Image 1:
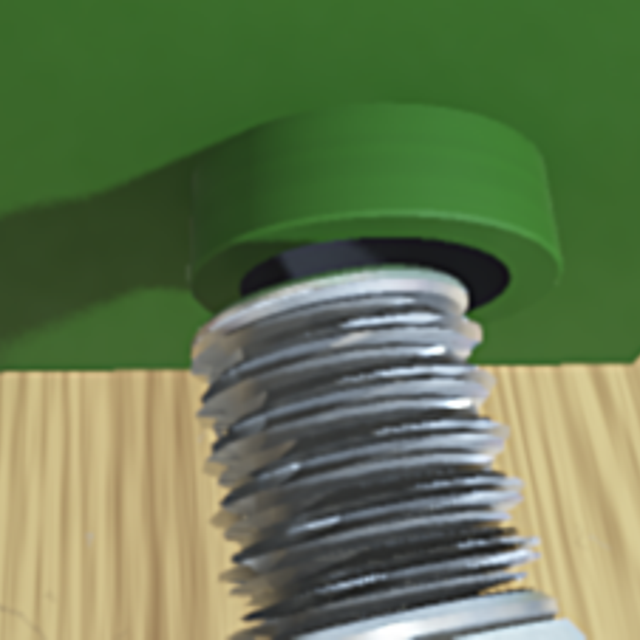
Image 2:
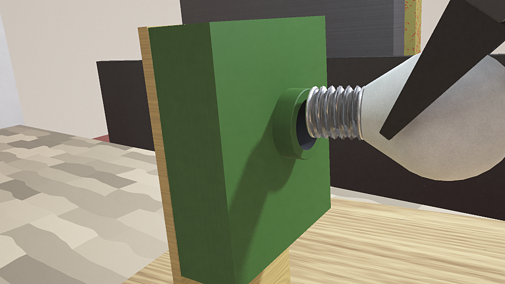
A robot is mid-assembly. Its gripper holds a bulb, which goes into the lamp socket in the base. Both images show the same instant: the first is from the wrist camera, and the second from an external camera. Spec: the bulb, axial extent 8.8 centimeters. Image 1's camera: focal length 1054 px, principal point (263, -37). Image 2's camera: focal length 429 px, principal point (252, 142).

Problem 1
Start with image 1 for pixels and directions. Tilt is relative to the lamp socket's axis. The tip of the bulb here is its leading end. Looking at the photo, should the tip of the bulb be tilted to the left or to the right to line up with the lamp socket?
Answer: To the right.
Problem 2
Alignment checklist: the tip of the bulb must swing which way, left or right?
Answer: right
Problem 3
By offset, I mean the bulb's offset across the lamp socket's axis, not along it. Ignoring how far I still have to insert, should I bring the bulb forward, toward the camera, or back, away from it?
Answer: I should bring it back.
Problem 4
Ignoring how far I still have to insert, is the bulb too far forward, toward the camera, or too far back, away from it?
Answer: It's too far forward.
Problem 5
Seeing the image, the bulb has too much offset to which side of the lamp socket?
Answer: The left
